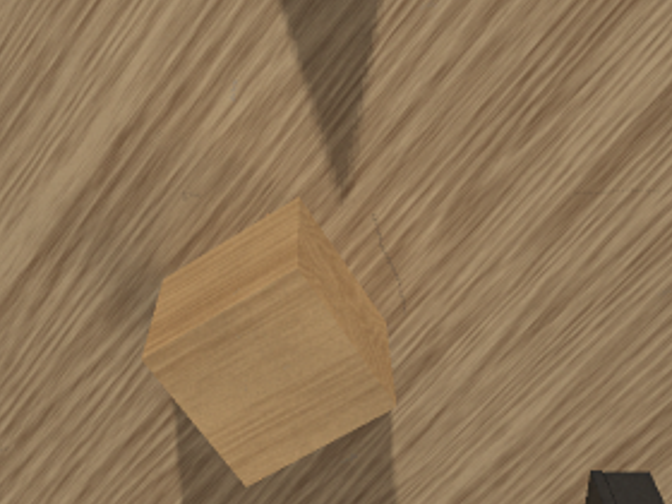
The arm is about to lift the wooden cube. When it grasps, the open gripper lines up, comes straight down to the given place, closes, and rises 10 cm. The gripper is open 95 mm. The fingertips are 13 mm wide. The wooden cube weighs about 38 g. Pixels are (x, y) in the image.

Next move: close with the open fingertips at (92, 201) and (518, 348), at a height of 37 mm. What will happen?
It slips out as the fingers close.
